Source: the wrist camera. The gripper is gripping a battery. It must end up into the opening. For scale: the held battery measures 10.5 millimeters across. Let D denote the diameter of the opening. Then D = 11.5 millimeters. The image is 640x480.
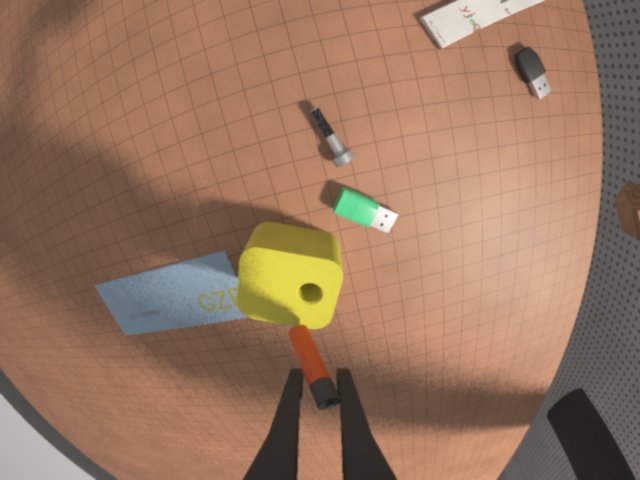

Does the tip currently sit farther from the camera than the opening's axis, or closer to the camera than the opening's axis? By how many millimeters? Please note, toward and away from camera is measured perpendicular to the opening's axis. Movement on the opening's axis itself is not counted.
farther, 19.6 mm

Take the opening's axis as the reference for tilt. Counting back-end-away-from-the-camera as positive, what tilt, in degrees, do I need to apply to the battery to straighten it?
-6 degrees

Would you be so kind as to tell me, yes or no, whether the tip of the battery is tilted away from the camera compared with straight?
No

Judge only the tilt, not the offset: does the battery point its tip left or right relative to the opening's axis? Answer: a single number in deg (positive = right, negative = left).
-21

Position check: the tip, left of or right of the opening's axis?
left

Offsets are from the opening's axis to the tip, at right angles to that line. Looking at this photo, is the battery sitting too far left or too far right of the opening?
It's sitting too far left.

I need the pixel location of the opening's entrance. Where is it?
(309, 293)

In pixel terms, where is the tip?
(298, 331)

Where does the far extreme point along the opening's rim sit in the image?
(308, 303)

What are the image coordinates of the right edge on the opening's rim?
(321, 294)

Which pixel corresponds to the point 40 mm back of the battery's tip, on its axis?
(326, 396)

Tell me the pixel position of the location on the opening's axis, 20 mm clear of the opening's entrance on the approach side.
(308, 319)

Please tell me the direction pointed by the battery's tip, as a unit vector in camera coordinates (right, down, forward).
[-0.34, -0.50, 0.80]

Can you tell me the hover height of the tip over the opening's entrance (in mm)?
6.2 mm

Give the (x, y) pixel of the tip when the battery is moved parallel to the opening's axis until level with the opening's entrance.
(298, 323)

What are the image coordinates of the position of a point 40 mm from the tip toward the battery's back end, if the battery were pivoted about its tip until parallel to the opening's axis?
(292, 394)

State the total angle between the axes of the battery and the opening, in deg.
21°
